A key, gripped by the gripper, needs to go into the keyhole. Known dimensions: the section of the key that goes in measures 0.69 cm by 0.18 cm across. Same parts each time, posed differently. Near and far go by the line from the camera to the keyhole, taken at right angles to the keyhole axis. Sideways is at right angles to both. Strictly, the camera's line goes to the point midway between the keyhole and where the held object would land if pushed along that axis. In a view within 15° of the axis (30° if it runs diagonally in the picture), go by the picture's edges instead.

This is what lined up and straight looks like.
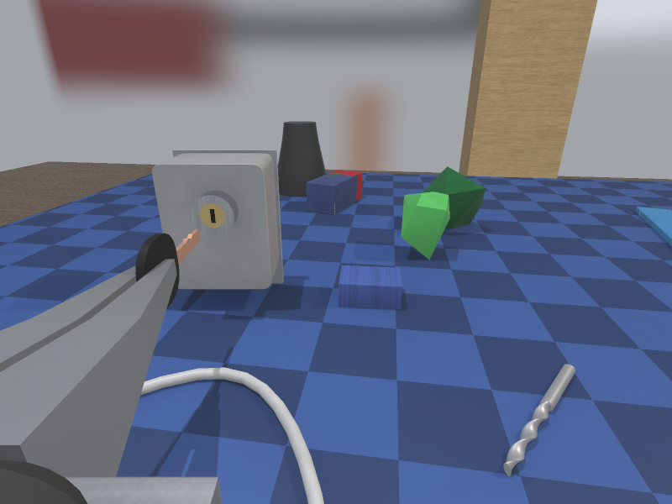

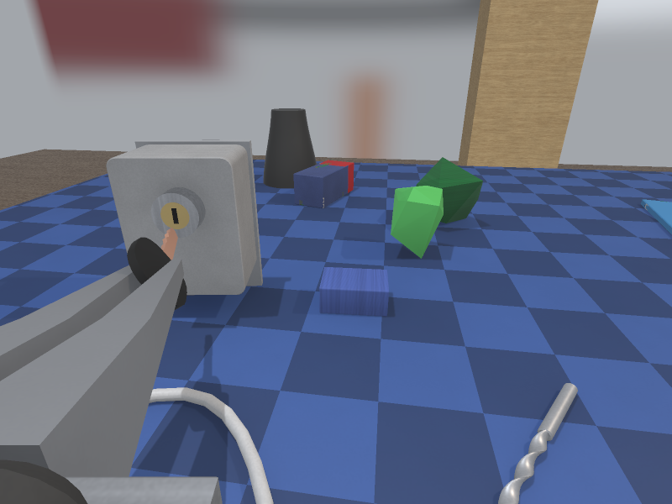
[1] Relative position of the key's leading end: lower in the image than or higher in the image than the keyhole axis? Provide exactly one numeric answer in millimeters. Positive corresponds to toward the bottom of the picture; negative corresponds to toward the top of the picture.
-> 4.8
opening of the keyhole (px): (175, 216)
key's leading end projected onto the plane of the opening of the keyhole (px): (176, 226)
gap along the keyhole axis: 5.3 mm

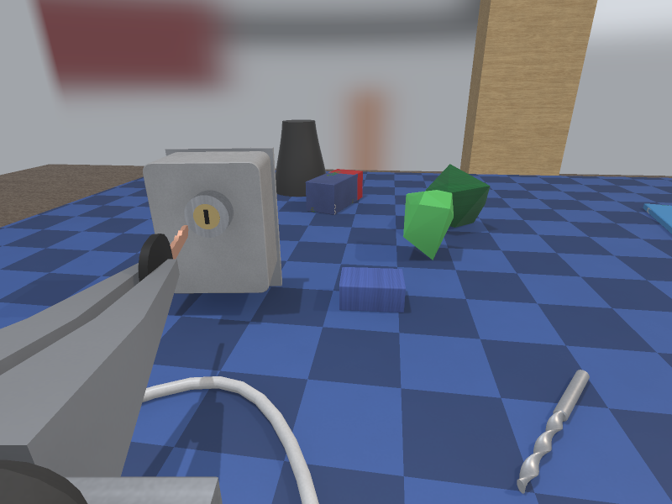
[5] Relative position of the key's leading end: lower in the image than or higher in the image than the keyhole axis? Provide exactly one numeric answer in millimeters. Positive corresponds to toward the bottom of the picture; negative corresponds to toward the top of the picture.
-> -0.1
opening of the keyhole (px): (206, 216)
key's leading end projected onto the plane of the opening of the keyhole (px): (197, 216)
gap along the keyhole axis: 15.5 mm

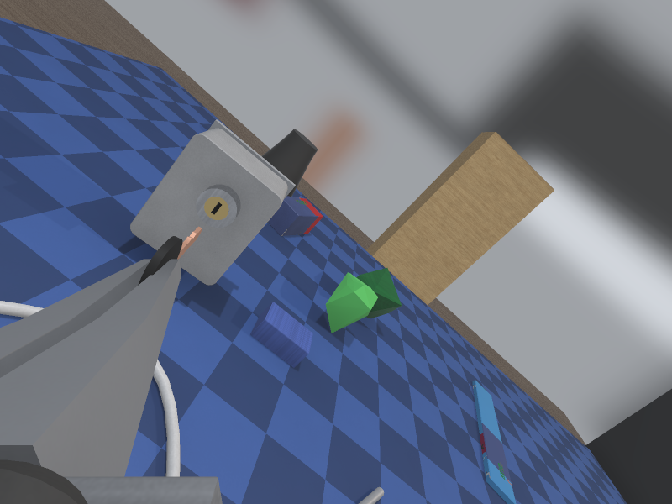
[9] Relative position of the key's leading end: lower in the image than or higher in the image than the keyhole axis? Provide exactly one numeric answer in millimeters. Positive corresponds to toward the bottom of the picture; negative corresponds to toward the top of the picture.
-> 0.2
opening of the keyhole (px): (216, 208)
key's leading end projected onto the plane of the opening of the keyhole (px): (219, 208)
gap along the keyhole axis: 32.8 mm

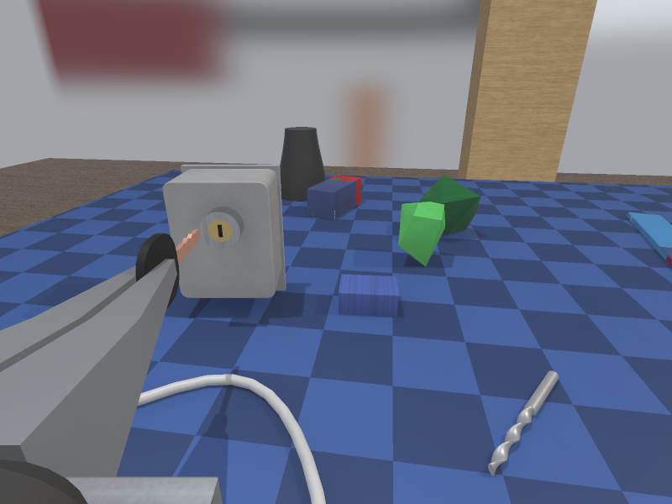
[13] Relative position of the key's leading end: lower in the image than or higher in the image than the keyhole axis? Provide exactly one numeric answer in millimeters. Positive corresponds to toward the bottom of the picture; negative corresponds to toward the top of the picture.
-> -11.7
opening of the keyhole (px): (220, 230)
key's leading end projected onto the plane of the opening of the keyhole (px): (217, 210)
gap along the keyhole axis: 32.0 mm

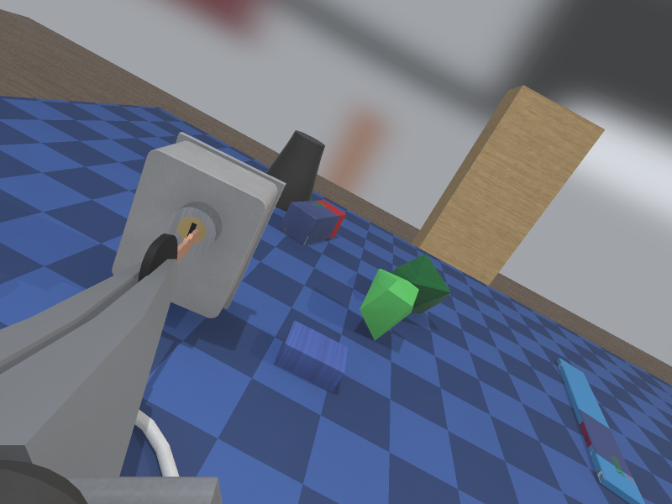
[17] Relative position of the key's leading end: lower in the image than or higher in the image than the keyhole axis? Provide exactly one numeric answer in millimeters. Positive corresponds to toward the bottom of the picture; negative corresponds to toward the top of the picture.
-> 0.6
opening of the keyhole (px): (192, 230)
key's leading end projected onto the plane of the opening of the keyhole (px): (197, 231)
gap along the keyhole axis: 0.4 mm

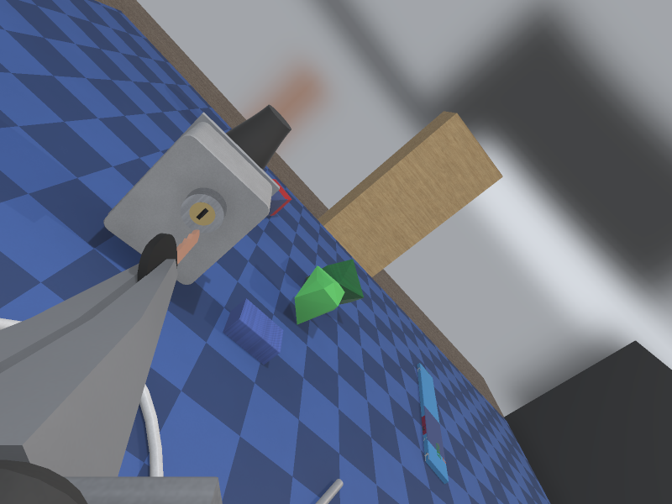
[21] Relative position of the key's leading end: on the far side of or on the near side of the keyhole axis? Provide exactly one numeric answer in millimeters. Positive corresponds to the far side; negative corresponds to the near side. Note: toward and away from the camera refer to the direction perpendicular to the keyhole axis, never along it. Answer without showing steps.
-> -3.5
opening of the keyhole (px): (202, 214)
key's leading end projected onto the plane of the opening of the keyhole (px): (208, 210)
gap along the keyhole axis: 25.6 mm
